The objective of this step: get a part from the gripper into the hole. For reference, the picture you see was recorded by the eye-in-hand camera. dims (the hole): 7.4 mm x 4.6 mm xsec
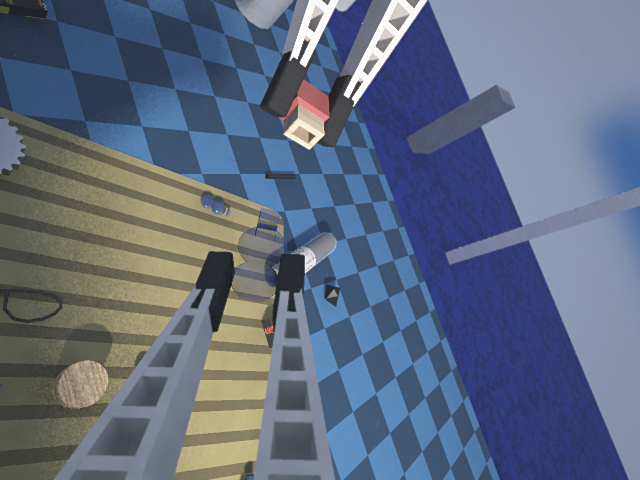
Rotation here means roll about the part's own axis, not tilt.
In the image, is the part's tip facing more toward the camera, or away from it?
away
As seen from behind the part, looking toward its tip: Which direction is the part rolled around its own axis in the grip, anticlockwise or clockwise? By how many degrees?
clockwise, 7°
